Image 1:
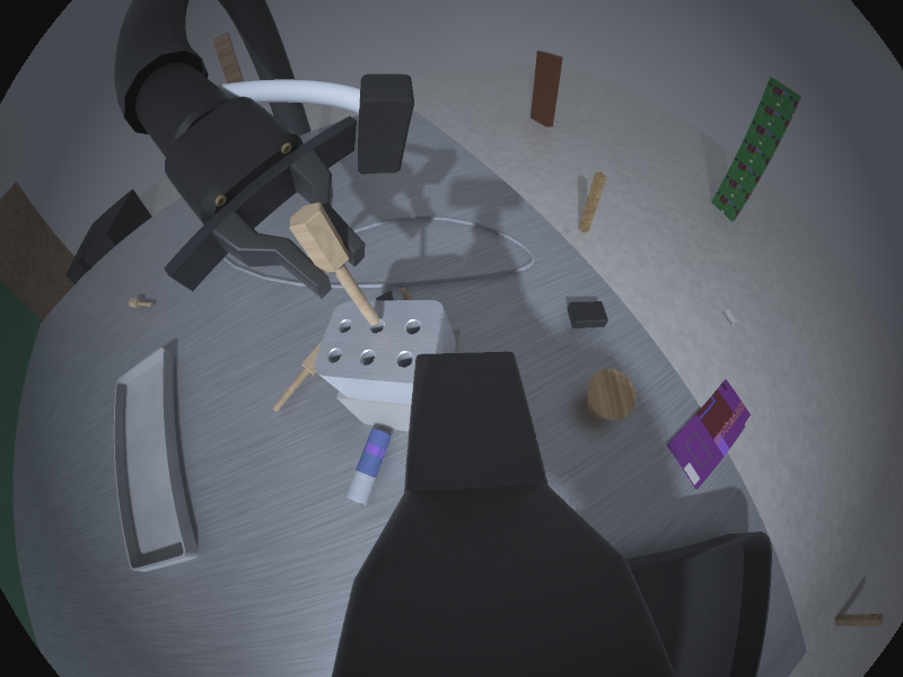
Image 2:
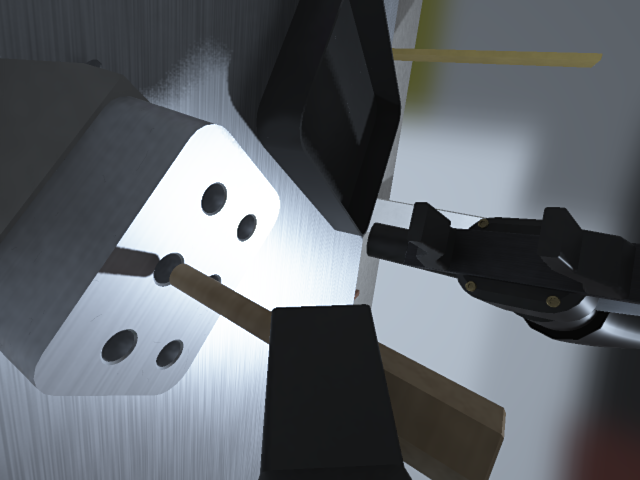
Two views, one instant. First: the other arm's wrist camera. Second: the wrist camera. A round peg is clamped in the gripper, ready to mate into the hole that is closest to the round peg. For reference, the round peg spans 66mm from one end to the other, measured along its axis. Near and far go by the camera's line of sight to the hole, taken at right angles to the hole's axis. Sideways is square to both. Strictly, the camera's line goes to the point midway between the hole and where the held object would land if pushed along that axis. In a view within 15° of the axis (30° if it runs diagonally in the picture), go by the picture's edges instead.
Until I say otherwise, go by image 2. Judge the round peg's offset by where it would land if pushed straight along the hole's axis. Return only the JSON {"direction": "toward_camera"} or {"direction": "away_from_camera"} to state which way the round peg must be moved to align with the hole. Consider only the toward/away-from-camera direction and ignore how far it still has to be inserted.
{"direction": "away_from_camera"}
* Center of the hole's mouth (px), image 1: (376, 326)
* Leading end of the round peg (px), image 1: (374, 320)
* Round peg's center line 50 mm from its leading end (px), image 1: (324, 245)
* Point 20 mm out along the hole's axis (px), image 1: (359, 301)
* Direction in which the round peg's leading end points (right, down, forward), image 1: [0.18, 0.50, 0.85]
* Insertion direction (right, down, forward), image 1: [0.18, 0.50, 0.85]
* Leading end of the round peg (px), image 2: (180, 274)
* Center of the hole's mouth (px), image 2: (169, 269)
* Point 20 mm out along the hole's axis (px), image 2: (235, 309)
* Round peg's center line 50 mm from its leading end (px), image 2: (390, 398)
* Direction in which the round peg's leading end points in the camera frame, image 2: [-0.84, -0.36, 0.42]
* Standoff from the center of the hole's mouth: 3.9 mm
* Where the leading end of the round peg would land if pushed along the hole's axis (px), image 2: (168, 267)
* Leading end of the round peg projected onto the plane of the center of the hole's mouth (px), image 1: (377, 325)
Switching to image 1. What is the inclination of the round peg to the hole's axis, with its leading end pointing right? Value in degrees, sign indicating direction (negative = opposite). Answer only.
0
